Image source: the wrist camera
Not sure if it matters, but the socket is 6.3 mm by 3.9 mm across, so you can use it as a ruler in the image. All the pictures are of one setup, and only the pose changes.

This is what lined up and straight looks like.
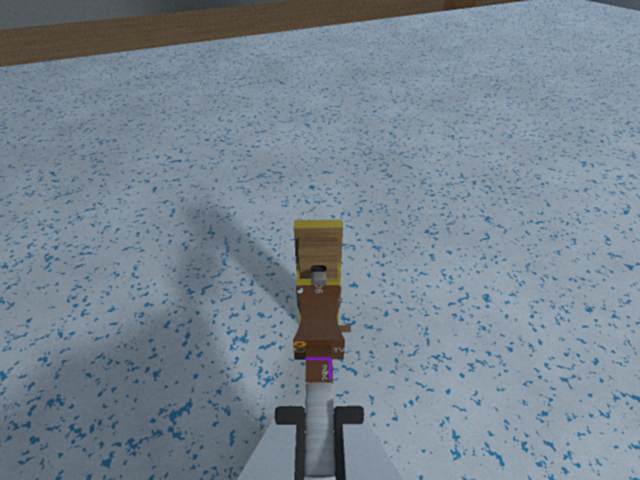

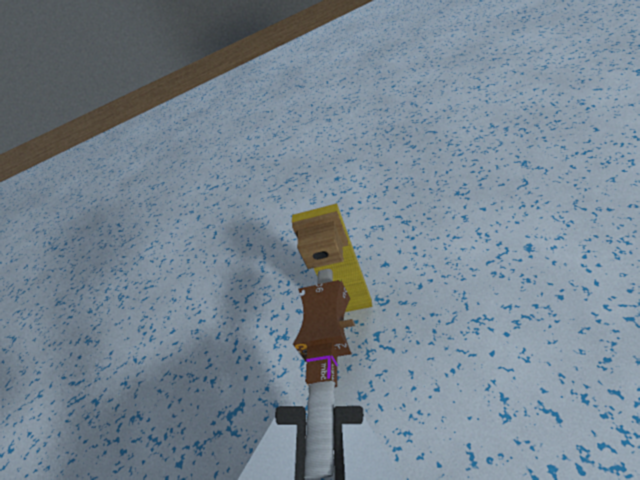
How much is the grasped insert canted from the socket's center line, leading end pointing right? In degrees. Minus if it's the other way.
2

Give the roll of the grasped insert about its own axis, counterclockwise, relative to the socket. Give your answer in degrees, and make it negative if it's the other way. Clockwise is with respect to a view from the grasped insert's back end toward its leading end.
2
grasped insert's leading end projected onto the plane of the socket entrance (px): (324, 256)
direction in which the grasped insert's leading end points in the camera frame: [0.03, -0.68, 0.73]
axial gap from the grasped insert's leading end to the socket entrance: 8.5 mm

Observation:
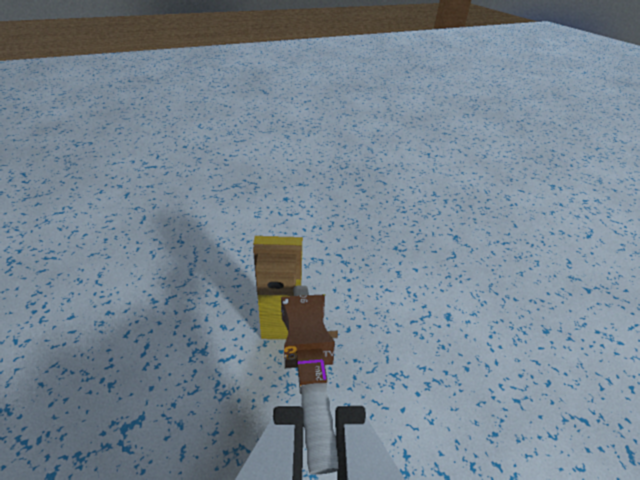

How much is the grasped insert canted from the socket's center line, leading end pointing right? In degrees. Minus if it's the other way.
-6

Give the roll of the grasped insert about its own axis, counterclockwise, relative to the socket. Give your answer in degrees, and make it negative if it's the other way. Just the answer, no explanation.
1
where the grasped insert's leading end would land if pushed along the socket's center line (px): (300, 287)
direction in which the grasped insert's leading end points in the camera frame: [-0.13, -0.55, 0.83]
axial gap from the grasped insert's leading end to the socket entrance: 0.5 mm

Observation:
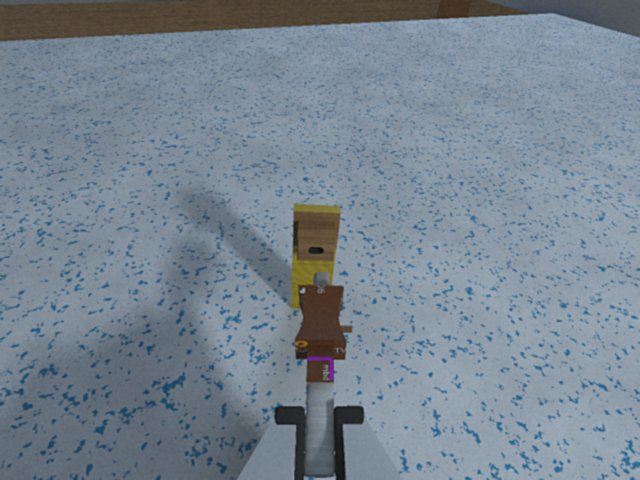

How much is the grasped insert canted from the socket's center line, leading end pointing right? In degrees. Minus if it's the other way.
1

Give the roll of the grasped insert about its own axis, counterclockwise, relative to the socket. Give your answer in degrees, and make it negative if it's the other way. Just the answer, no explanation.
4
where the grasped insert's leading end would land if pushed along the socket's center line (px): (321, 251)
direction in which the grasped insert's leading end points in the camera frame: [0.01, -0.66, 0.75]
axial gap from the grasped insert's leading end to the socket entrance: 12.9 mm

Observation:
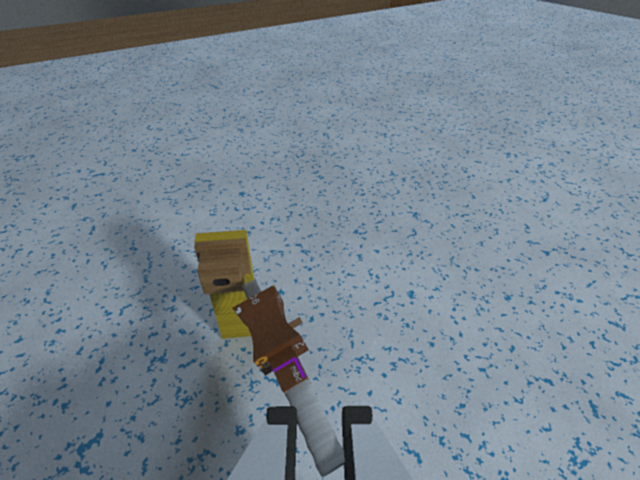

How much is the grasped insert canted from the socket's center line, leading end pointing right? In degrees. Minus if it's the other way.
-19

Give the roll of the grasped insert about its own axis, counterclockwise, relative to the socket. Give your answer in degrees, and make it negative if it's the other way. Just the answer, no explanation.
15
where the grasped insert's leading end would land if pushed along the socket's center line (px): (249, 279)
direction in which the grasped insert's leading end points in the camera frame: [-0.43, -0.60, 0.68]
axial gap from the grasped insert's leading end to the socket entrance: 2.7 mm
